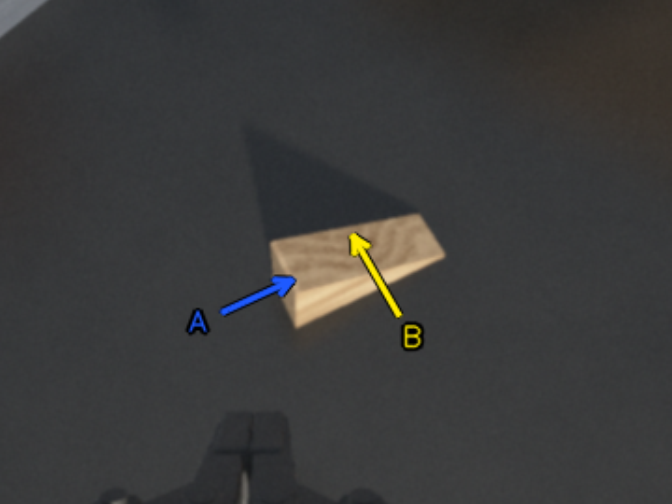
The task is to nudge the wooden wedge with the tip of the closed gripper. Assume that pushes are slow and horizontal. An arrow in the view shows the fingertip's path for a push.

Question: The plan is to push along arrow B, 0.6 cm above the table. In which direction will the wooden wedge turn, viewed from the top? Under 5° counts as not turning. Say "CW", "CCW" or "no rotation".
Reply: CCW
